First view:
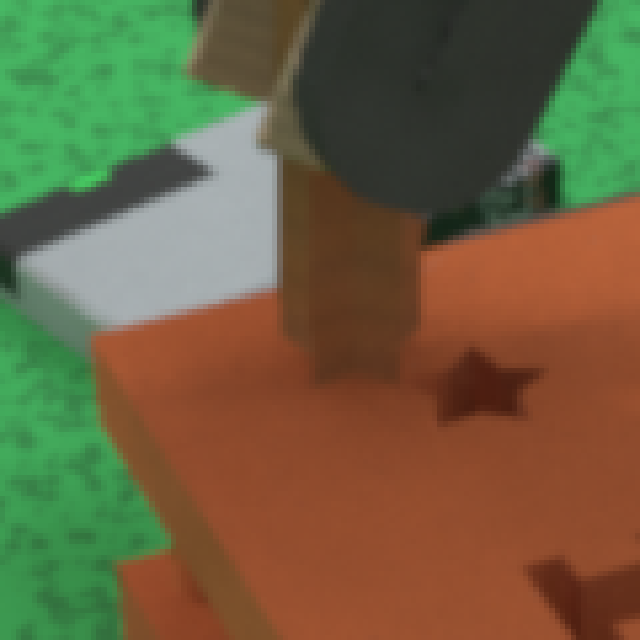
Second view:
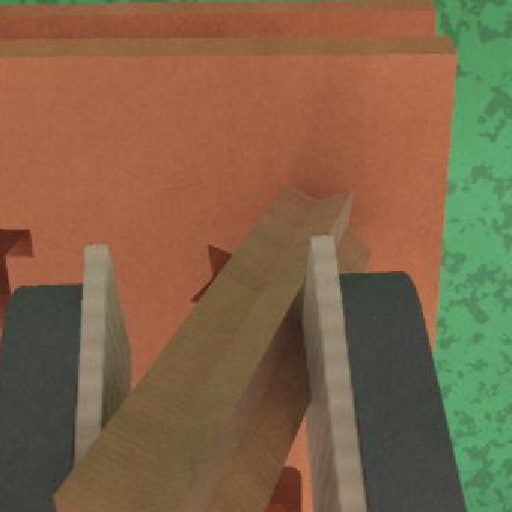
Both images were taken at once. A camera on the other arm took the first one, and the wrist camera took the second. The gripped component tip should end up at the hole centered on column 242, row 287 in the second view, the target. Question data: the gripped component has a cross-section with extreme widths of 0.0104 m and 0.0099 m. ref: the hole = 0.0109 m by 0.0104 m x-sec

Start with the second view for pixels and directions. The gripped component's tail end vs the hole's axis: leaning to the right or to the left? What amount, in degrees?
left, 10 degrees
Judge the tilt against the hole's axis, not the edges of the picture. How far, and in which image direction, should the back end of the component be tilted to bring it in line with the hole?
10° to the right
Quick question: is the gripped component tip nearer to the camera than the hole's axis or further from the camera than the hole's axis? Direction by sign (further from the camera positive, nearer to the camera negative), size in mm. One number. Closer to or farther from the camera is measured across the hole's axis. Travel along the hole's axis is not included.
-7.8
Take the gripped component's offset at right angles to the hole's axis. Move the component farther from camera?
Yes
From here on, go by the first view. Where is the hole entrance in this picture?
[477, 388]
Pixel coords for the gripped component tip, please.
[351, 347]
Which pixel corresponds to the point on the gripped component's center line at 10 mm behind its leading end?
[351, 244]
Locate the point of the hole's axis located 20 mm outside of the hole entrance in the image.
[466, 149]
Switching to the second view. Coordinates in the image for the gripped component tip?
[318, 230]
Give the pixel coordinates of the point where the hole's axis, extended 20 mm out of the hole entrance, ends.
[216, 398]
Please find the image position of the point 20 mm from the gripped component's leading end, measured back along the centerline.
[261, 329]
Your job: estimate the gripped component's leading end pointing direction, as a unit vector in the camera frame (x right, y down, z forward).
[0.31, -0.41, 0.86]
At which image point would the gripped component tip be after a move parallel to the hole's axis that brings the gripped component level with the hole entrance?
[318, 226]
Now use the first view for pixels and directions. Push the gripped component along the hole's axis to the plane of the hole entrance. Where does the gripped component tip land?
[352, 359]
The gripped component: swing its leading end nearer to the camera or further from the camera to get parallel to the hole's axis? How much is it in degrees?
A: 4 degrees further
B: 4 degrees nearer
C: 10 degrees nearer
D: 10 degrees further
C
